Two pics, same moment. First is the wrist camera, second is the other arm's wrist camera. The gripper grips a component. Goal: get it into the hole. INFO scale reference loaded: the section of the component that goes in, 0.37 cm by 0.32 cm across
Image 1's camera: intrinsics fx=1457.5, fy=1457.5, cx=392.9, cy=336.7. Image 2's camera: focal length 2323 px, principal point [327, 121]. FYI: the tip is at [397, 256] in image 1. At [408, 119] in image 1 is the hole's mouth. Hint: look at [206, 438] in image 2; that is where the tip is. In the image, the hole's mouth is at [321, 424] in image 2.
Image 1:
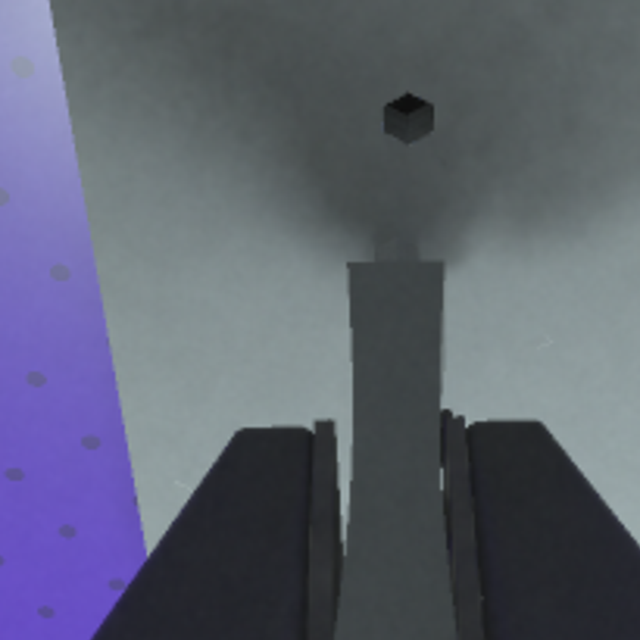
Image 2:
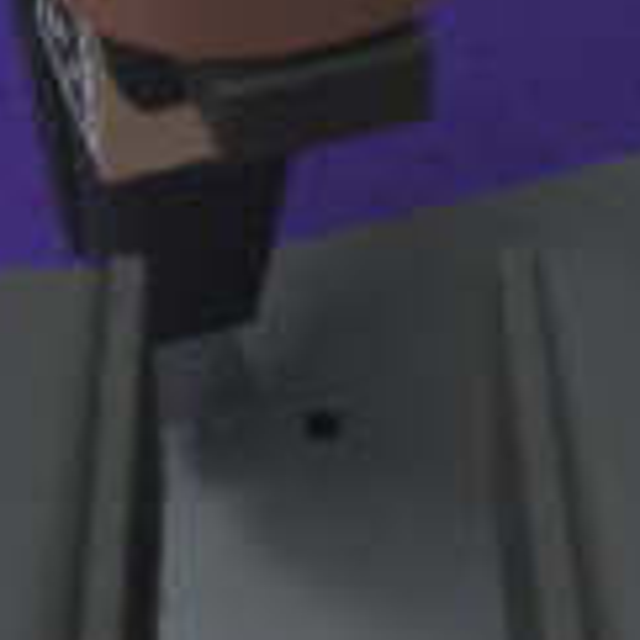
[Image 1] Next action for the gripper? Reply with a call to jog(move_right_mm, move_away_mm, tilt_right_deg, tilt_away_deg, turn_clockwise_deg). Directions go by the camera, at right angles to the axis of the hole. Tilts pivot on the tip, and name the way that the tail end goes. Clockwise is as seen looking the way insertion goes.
jog(1.3, -10.5, 2, -4, 0)
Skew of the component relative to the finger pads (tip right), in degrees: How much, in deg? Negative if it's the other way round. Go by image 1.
1.4
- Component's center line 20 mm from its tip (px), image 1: [397, 456]
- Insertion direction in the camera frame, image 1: [-0.02, -0.61, 0.79]
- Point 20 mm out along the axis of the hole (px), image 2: [316, 268]
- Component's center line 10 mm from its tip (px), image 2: [190, 362]
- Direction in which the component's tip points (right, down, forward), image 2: [0.10, 0.75, 0.66]
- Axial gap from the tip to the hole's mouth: 1.3 mm
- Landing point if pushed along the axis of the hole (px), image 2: [206, 447]
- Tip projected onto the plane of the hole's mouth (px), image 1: [396, 246]
